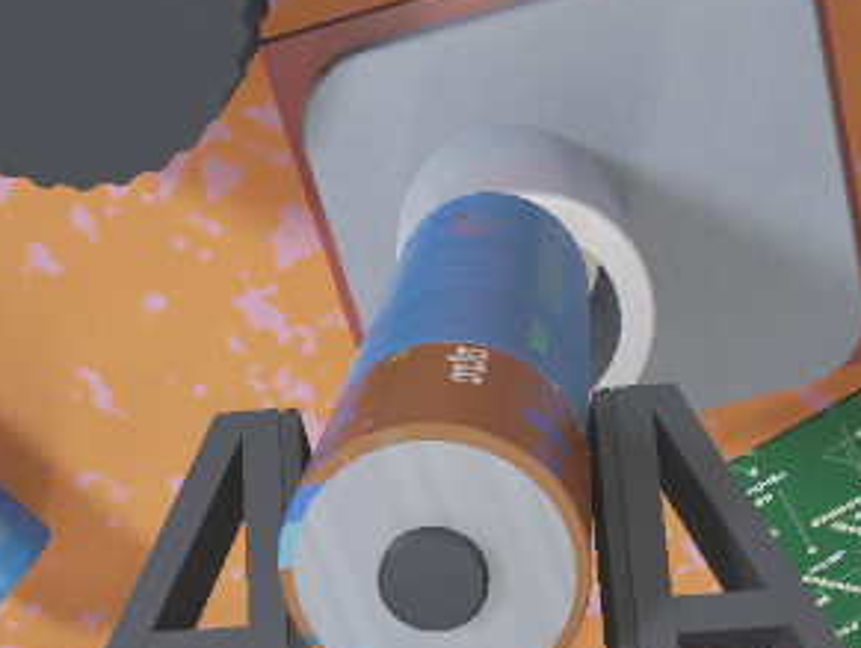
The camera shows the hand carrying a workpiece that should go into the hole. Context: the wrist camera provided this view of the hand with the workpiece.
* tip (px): [492, 289]
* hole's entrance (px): [524, 325]
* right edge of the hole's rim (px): [620, 311]
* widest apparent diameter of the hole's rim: 194 px
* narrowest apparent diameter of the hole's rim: 187 px
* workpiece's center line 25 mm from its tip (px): [476, 368]
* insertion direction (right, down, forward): [-0.04, -0.46, 0.89]
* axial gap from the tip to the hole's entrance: 3.8 mm
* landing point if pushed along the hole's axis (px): [490, 278]
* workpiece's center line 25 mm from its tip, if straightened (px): [501, 375]
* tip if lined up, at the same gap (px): [526, 336]
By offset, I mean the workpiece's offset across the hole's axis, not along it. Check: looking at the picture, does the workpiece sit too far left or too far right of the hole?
Too far left
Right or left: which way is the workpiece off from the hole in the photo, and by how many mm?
Left, 2.6 mm
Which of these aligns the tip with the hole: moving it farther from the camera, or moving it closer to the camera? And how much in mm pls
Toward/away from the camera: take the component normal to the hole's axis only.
5.1 mm farther
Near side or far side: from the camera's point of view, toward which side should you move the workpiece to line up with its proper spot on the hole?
Far side
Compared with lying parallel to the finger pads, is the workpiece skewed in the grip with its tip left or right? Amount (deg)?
6° right
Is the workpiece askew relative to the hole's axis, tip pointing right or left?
right
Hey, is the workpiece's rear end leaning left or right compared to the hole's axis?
left
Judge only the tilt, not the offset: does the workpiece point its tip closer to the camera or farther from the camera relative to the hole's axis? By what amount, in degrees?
2° farther
